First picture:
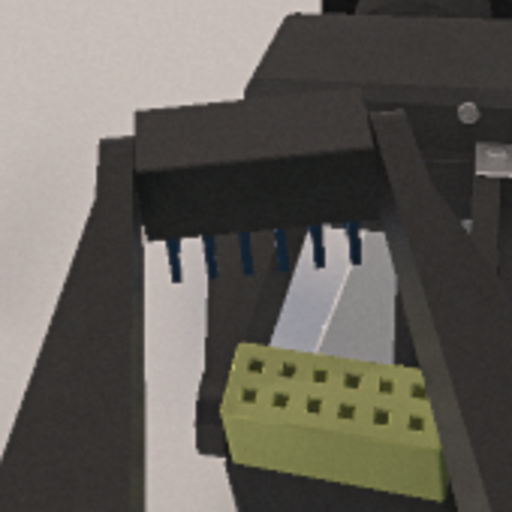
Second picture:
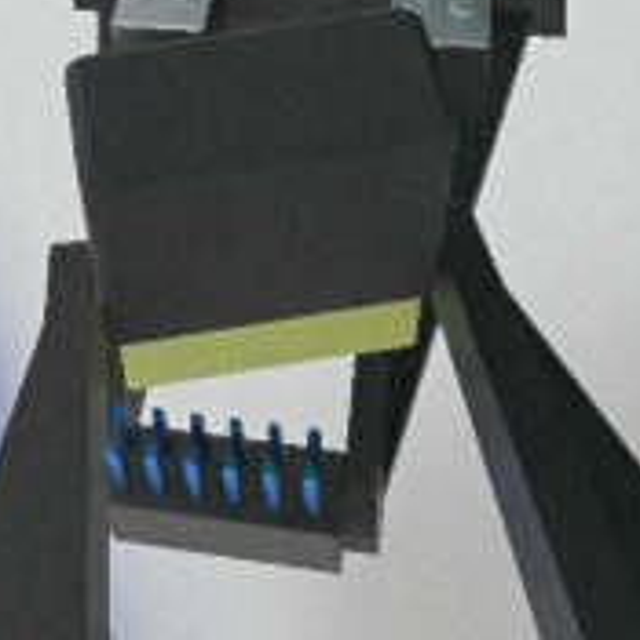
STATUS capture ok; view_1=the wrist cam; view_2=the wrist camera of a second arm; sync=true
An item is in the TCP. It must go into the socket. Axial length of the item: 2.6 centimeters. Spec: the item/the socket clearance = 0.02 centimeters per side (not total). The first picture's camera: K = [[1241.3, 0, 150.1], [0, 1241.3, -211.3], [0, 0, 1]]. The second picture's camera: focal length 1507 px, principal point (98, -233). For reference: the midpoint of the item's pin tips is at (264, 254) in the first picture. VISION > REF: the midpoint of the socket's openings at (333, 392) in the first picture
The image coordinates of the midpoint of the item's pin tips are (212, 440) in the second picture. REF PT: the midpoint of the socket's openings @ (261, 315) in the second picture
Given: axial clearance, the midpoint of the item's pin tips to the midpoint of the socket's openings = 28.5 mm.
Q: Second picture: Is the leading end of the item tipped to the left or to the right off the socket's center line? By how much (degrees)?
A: 4° left
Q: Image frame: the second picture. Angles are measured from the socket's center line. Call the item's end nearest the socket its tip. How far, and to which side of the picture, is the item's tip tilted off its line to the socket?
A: 4° to the left
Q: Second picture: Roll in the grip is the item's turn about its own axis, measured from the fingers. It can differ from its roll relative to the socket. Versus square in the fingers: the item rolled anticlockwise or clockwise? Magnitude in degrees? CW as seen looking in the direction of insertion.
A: 0°
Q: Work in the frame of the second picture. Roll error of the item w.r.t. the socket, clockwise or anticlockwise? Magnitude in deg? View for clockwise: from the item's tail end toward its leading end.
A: 18° anticlockwise
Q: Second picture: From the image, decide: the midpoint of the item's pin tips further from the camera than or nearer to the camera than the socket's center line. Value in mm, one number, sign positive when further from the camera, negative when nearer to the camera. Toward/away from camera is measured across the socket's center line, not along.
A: -2.3
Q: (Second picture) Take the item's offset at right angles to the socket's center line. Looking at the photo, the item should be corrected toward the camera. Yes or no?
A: No
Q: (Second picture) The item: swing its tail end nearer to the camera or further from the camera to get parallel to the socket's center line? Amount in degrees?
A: 0°
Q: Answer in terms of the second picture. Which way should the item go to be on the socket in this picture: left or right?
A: right
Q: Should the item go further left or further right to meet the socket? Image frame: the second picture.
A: right
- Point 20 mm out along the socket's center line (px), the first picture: (317, 307)
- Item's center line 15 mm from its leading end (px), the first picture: (256, 182)
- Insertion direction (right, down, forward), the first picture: [0.18, 0.85, 0.49]
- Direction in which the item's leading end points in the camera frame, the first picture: [0.12, 0.85, 0.51]
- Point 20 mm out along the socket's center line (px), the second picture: (263, 392)
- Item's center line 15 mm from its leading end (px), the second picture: (223, 486)
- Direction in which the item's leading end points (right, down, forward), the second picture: [-0.15, -0.72, -0.68]
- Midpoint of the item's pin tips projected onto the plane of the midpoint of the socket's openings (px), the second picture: (204, 336)
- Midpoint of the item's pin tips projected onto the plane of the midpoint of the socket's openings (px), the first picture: (290, 377)
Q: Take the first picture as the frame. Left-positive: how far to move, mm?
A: -6.1 mm
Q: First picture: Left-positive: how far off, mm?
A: 6.1 mm
